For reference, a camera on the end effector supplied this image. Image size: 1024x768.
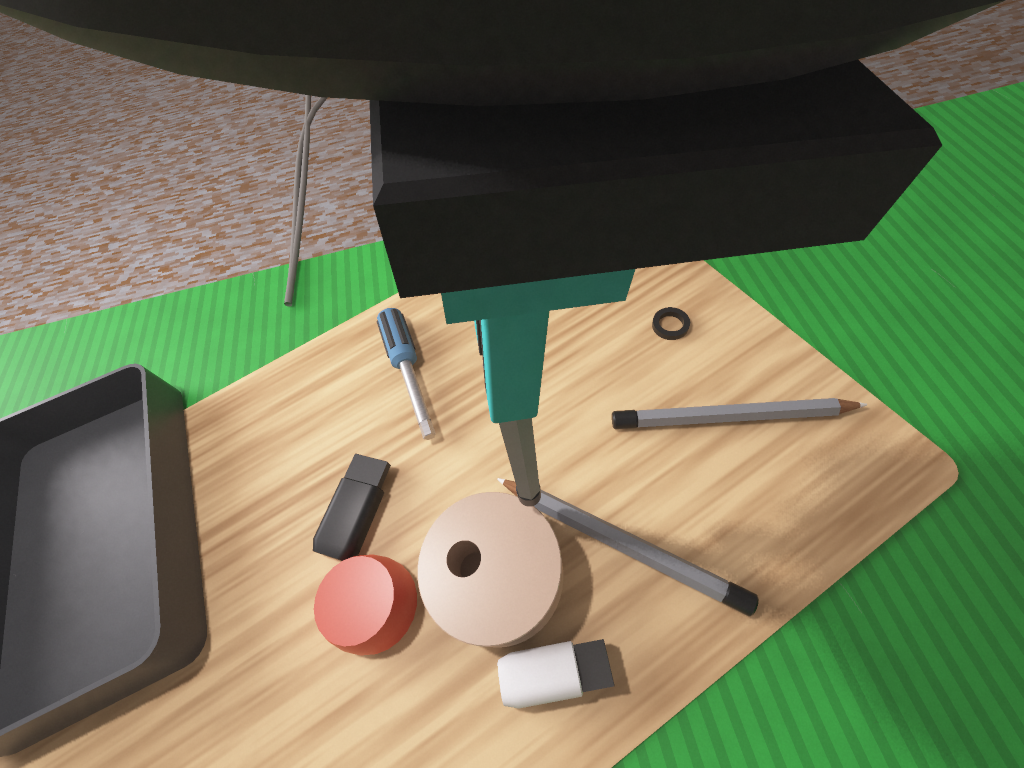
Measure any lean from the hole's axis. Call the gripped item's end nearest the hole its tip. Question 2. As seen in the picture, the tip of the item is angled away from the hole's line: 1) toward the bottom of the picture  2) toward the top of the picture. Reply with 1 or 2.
2
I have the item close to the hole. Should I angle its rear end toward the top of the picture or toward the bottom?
Top
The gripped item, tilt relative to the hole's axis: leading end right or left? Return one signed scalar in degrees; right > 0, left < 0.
-2
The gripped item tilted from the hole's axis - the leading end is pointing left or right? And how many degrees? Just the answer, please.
Left, 2 degrees
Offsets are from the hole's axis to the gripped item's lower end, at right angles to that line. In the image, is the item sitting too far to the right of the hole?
Yes
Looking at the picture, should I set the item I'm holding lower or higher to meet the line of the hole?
lower
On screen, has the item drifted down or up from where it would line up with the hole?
Up
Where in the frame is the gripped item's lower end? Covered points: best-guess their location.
[529, 495]
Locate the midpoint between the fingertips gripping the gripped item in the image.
[504, 368]
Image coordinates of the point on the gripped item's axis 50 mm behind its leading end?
[523, 462]
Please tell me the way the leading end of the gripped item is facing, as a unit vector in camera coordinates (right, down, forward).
[0.08, 0.45, 0.89]
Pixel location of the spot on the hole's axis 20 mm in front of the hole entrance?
[453, 550]
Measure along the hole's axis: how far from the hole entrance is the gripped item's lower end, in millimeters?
11 mm
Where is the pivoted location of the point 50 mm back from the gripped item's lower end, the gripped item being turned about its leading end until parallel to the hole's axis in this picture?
[517, 456]
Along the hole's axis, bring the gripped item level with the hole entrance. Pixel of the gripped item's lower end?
[531, 502]
